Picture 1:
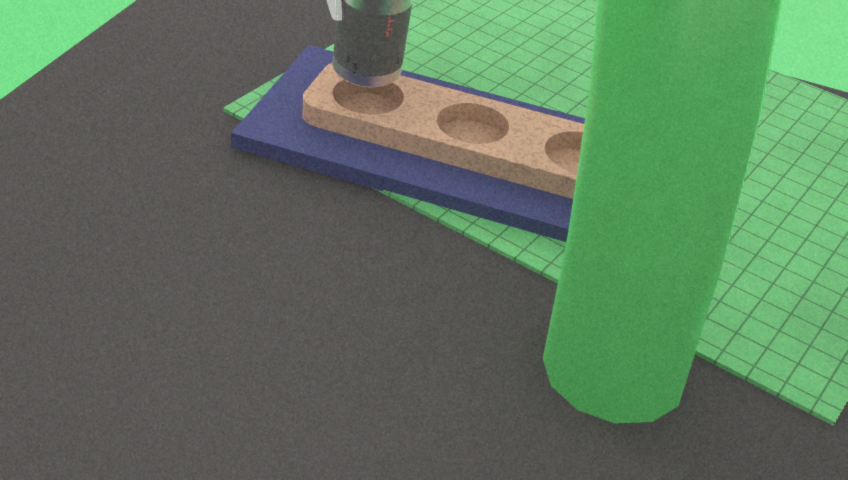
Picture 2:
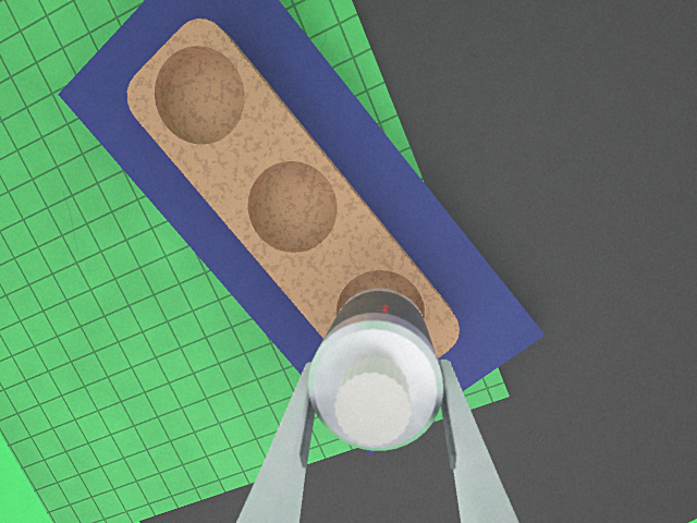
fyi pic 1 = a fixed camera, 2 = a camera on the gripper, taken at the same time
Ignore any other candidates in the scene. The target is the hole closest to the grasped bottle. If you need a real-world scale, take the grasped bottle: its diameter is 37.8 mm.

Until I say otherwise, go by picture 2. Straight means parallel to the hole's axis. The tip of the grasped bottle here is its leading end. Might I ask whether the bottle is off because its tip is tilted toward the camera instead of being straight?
No

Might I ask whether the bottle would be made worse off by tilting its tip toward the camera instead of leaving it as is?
No

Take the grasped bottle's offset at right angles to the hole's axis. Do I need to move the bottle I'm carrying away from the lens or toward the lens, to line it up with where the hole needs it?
I need to move it toward the lens.

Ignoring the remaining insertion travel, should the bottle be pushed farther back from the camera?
No.

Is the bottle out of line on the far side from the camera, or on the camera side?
On the far side from the camera, 3.7 mm.
